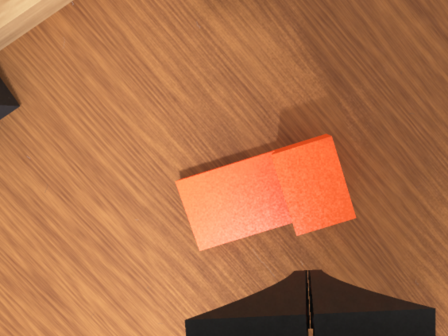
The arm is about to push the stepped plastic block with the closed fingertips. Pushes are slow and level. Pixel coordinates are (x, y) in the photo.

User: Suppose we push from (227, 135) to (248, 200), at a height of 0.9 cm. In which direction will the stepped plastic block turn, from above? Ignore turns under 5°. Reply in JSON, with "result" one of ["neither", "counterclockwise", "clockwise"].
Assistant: {"result": "counterclockwise"}
